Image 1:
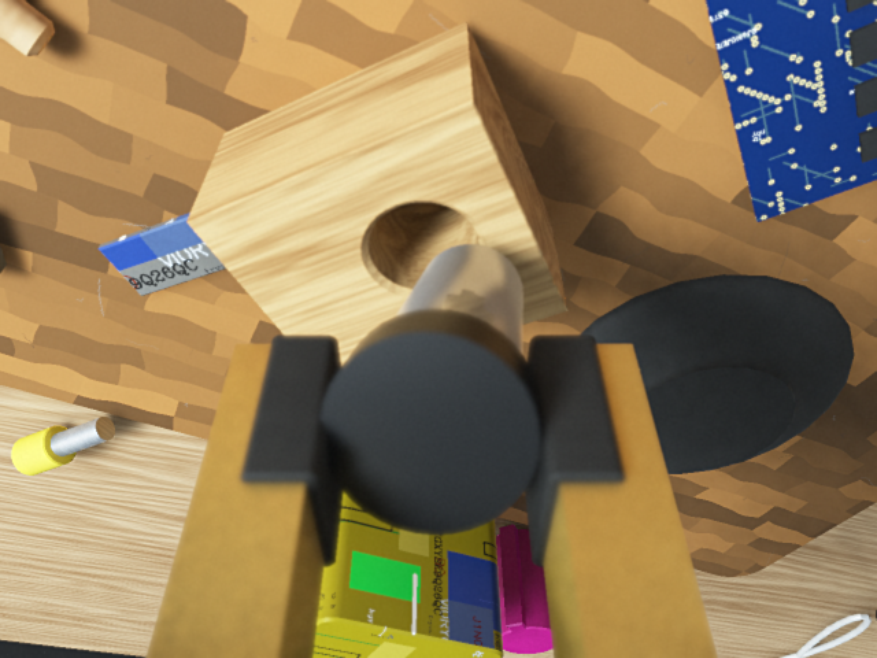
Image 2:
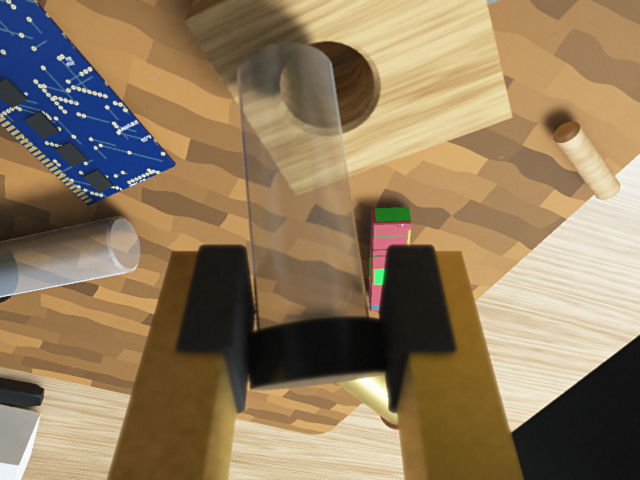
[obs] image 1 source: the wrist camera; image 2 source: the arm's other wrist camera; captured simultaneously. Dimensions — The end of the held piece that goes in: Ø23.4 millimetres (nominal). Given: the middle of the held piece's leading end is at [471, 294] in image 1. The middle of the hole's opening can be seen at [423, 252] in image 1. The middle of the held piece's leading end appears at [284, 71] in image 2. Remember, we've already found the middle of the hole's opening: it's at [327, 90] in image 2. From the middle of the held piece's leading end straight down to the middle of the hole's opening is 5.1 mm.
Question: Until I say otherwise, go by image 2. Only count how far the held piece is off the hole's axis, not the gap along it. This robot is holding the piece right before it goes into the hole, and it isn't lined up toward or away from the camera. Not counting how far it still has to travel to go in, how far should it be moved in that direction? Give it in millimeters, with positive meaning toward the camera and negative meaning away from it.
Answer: -7.2 mm
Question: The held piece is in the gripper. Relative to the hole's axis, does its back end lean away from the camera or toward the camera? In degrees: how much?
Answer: Away, 27.1°
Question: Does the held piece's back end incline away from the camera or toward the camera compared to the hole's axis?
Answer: Away
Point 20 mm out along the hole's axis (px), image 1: [422, 314]
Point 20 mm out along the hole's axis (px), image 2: [328, 132]
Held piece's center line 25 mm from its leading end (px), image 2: [295, 162]
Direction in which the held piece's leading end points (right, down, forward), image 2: [-0.12, -0.94, 0.31]
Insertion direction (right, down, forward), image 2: [0.00, -0.70, 0.71]
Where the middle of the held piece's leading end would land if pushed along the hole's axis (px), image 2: [285, 62]
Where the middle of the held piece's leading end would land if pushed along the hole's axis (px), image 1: [470, 279]
